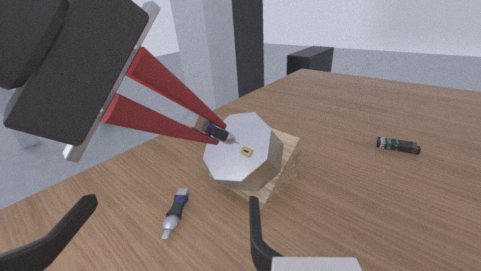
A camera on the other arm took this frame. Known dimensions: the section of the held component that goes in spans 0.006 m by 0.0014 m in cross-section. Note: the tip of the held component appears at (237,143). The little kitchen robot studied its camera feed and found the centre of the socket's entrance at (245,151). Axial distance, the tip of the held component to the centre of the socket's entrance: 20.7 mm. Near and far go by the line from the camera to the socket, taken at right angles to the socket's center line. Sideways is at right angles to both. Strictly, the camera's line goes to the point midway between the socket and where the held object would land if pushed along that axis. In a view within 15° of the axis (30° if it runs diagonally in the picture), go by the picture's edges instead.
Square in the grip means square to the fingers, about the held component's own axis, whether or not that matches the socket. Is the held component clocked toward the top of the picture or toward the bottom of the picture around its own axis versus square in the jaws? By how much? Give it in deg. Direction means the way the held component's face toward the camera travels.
Unclear from this view: somewhere between 14 deg up and 32 deg down. A closer look or another angle would help.
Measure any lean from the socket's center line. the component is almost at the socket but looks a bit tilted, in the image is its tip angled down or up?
its tip is angled up.
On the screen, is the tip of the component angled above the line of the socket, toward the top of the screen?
Yes
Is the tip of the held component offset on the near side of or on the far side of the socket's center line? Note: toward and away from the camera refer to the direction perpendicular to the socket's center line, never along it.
Near side
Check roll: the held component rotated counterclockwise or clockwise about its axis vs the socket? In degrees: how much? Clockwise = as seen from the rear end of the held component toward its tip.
Can't tell exactly from this view: probably between 9 deg clockwise and 37 deg counterclockwise. I'd look again from closer, or from another side.
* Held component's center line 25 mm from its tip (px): (220,134)
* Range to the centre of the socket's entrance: 22.1 cm
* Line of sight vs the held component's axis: 38 deg
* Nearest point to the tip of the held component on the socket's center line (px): (235,142)
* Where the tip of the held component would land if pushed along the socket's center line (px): (248,152)
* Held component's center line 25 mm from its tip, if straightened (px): (222,130)
